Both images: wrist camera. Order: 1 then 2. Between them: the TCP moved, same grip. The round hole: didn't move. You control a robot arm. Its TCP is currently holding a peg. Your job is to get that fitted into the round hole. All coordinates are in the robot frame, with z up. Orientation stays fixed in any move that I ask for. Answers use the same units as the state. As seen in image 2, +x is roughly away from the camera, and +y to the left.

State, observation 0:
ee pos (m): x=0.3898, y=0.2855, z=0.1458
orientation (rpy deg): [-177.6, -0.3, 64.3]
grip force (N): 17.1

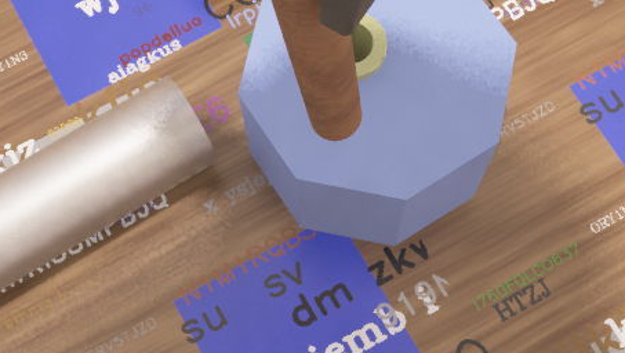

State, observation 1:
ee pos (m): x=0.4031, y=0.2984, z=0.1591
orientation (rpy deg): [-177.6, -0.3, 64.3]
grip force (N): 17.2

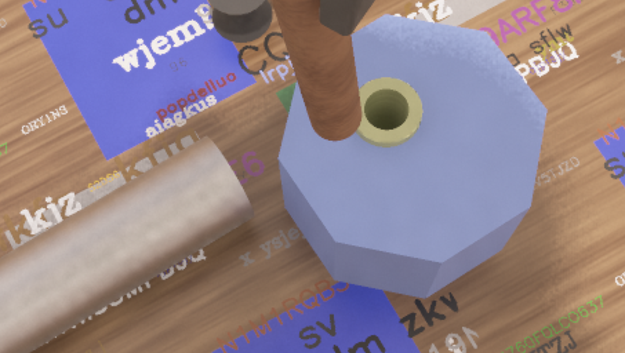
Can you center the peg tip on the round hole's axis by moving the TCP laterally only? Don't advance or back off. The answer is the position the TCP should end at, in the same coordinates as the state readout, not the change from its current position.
x=0.4300, y=0.2855, z=0.1591

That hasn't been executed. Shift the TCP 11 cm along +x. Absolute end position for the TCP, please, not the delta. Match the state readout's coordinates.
x=0.5131, y=0.2984, z=0.1591

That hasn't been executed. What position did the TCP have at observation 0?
x=0.3898, y=0.2855, z=0.1458
